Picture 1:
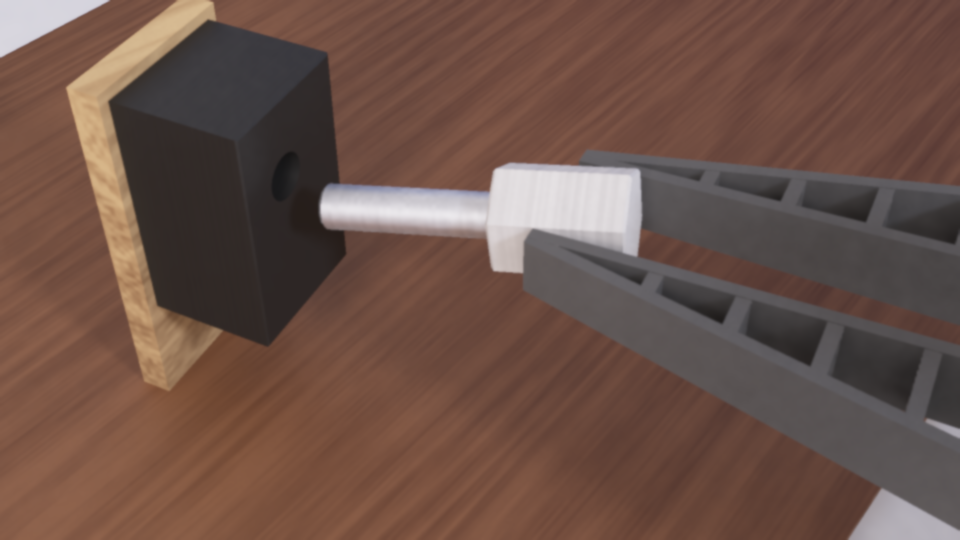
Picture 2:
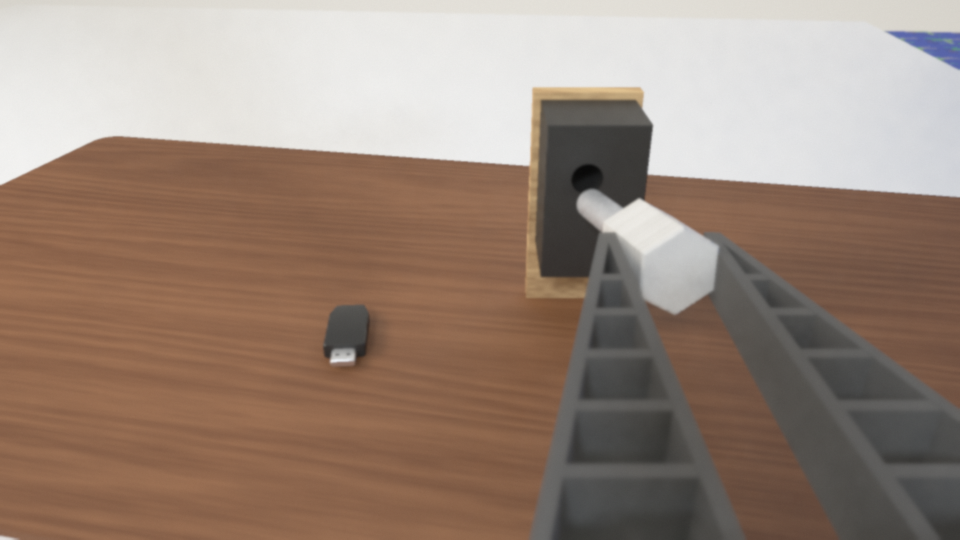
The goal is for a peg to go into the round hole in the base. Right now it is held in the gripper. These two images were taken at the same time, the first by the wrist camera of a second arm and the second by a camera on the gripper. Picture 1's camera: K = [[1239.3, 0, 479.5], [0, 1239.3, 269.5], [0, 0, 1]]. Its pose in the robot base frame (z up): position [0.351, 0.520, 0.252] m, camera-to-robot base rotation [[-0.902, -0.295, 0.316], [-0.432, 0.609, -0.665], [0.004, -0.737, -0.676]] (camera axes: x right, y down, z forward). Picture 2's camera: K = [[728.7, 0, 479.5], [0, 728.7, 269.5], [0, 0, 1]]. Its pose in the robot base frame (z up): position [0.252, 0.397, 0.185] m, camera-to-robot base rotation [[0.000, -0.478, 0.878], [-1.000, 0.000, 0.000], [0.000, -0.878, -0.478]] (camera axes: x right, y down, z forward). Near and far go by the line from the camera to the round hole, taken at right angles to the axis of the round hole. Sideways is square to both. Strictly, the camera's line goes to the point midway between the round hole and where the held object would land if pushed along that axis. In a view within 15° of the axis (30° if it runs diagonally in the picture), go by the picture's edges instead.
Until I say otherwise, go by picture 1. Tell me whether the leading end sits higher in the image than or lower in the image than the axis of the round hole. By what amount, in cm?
lower, 0.3 cm

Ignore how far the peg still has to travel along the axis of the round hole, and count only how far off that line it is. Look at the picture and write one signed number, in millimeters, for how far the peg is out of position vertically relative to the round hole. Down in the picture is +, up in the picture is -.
+3 mm

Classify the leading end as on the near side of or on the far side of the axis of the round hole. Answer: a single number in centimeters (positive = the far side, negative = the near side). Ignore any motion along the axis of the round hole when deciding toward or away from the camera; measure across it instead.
0.3

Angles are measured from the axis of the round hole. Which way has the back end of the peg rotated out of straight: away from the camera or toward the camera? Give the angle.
Away from the camera, 4°

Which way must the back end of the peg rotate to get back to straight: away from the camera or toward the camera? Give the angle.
Toward the camera, 4°
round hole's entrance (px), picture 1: (285, 176)
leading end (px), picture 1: (326, 206)
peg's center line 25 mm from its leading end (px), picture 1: (448, 213)
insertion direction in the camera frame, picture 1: [-0.90, -0.29, 0.32]
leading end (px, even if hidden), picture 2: (589, 202)
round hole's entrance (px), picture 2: (587, 179)
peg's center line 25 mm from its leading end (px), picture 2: (621, 227)
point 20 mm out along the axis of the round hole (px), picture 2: (596, 204)
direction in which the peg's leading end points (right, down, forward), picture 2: [-0.21, -0.35, 0.91]
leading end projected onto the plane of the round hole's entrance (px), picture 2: (586, 192)
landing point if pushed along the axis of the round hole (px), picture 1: (288, 193)
